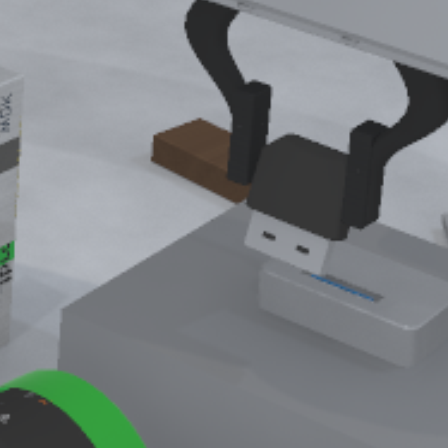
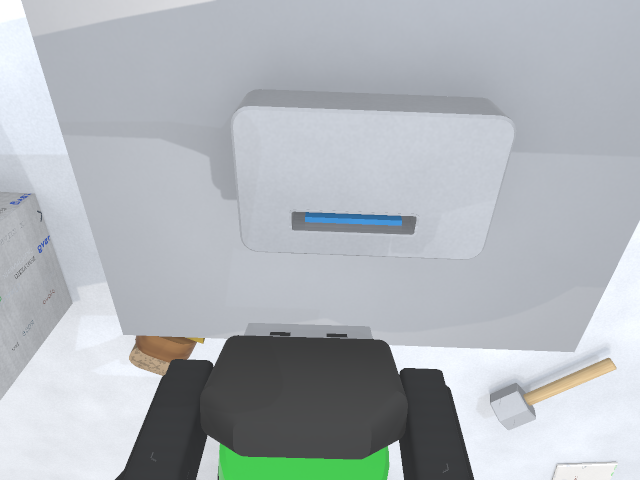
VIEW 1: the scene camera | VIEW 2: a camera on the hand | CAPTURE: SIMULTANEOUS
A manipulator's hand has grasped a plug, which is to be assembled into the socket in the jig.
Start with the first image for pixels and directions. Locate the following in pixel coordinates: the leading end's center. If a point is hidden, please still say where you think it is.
(284, 260)
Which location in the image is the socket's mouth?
(342, 284)
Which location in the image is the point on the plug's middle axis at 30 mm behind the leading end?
(313, 160)
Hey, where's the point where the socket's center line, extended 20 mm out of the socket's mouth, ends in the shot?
(348, 223)
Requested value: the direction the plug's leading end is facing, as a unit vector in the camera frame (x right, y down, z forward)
[-0.28, 0.96, 0.02]
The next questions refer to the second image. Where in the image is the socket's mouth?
(353, 223)
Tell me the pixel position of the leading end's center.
(309, 333)
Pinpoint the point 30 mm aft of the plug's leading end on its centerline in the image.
(303, 419)
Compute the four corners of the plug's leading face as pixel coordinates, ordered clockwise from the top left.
(248, 322), (370, 325), (368, 344), (248, 340)
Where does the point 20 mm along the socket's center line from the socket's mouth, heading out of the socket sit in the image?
(357, 281)
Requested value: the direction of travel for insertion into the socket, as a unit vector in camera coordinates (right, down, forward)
[0.02, -0.55, 0.83]
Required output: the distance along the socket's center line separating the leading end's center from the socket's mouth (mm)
12.8 mm
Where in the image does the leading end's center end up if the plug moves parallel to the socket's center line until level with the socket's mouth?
(311, 294)
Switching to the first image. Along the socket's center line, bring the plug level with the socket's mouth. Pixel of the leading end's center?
(280, 300)
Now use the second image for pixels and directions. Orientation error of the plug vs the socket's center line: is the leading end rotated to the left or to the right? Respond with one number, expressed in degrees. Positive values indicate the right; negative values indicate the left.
-1
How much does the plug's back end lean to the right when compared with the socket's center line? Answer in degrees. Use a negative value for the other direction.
+1
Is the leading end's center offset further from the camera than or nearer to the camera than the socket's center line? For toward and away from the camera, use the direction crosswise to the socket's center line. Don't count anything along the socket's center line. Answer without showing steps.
Further
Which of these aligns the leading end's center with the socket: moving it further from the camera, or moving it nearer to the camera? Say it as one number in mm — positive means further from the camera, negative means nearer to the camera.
-20.1
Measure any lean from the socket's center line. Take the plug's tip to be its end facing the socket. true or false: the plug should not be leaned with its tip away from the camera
true
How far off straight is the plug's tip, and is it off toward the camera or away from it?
20°, away from the camera
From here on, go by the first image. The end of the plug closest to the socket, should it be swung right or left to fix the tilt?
It should be swung right.
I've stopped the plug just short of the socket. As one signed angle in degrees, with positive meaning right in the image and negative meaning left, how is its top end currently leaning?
10°
